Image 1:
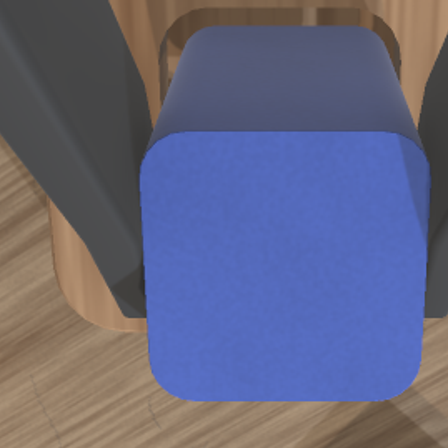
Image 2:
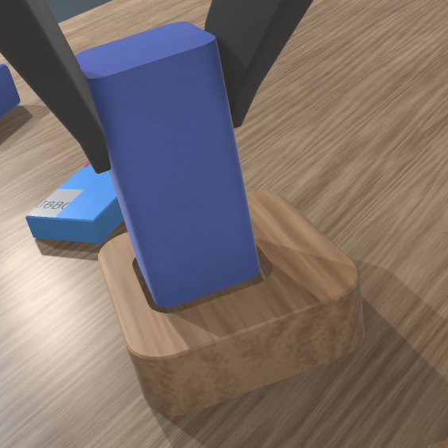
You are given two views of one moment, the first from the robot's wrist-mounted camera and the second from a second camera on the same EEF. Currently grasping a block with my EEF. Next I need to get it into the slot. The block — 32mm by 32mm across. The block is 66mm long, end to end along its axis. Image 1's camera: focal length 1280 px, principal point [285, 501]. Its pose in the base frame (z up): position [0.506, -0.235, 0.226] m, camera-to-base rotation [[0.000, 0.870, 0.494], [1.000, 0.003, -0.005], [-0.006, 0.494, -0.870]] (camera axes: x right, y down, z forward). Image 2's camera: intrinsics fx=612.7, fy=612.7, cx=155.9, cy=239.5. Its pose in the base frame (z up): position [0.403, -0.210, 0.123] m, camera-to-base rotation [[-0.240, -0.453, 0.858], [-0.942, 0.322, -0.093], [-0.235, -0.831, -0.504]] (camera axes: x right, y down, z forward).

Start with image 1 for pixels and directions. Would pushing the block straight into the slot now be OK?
Yes. It's lined up and straight, so push it straight in.
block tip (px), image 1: [285, 132]
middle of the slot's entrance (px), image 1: [279, 132]
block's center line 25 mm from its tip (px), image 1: [285, 174]
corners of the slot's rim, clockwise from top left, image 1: [155, 7], [403, 7], [393, 247], [167, 246]
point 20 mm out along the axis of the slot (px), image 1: [278, 166]
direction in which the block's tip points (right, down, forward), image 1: [0.00, -0.49, 0.87]
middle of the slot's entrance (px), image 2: [198, 264]
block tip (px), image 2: [196, 264]
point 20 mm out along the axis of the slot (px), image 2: [184, 207]
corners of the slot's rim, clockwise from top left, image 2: [127, 255], [234, 218], [281, 275], [155, 320]
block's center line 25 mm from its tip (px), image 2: [177, 192]
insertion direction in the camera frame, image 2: [0.23, 0.83, 0.50]
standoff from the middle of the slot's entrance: 0 mm
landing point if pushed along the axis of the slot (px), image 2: [196, 265]
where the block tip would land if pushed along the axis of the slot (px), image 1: [285, 131]
